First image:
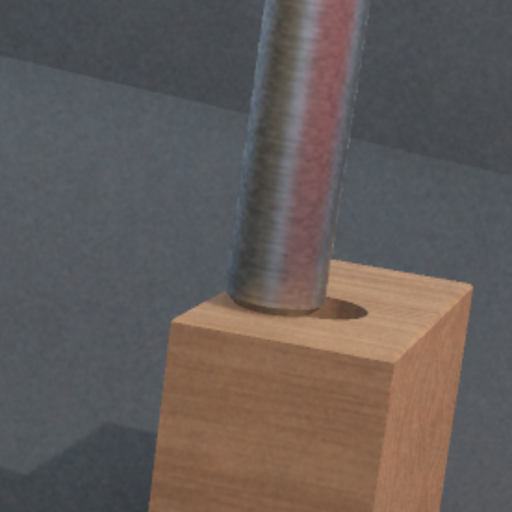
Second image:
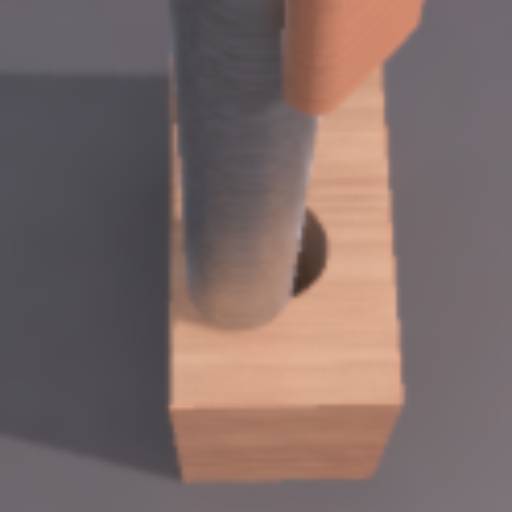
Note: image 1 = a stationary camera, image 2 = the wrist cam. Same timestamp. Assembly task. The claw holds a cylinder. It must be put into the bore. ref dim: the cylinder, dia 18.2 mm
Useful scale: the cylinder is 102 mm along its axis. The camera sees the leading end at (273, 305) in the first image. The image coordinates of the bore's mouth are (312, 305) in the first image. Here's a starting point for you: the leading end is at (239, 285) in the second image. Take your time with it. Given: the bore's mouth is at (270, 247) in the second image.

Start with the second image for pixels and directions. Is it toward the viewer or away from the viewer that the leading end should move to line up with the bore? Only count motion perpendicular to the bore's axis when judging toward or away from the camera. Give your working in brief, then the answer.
The second image: leading end at (239, 285), bore at (270, 247)
The first image: leading end at (273, 305), bore at (312, 305)
Let g be the gap along the axis, d the offset away from the second image's camera, and s the offset to the right in the second image
s ≈ -5.2 mm
In the second image it looks -6.8 mm out along the axis: 0.43 g + 0.9 d + 0.03 s = -6.8
In the first image it looks -0.9 mm out along the axis: 0.98 g + 0.2 d - 0.06 s = -0.9
Solving: g = 0.3 mm, d = -7.5 mm
Final answer: away
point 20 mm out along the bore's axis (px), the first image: (326, 199)
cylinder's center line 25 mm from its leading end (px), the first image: (293, 170)
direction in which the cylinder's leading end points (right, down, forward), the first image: [-0.15, 0.97, 0.21]
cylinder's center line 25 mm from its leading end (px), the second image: (242, 222)
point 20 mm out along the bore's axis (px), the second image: (273, 194)
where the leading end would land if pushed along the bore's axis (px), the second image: (239, 286)
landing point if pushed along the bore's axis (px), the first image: (273, 307)
